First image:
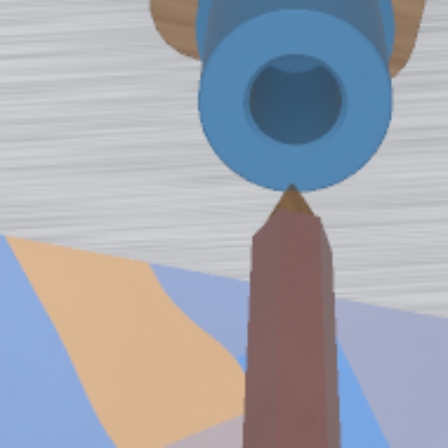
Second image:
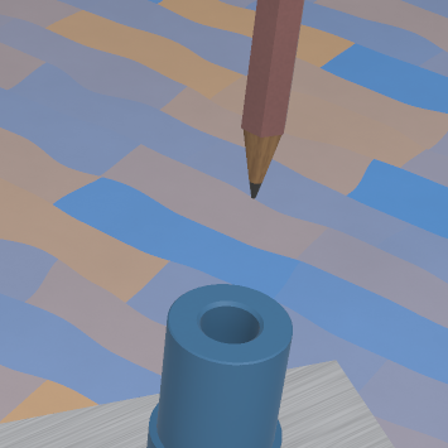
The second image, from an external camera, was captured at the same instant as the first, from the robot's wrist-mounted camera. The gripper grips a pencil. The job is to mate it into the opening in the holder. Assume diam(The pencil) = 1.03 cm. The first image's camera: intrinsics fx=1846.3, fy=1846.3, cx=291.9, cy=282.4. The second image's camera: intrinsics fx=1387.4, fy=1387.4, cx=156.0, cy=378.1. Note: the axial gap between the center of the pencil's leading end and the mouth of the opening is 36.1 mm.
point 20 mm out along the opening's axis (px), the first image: (295, 153)
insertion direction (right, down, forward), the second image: [-0.07, 0.74, 0.66]
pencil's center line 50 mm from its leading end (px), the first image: (292, 365)
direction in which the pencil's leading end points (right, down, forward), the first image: [0.00, -0.44, 0.90]
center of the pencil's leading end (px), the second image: (253, 197)
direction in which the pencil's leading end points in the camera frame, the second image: [-0.07, 0.74, 0.66]
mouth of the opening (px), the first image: (295, 103)
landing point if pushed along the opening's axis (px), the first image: (292, 94)
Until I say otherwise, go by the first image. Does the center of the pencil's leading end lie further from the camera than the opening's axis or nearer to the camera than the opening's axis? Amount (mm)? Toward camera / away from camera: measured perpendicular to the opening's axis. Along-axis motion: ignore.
nearer, 1.6 mm
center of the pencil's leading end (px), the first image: (292, 187)
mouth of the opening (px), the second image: (230, 322)
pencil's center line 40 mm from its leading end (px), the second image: (276, 29)
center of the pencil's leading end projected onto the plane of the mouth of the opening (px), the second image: (235, 325)
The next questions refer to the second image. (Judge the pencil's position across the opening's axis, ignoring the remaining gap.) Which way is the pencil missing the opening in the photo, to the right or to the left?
It's missing it to the right.
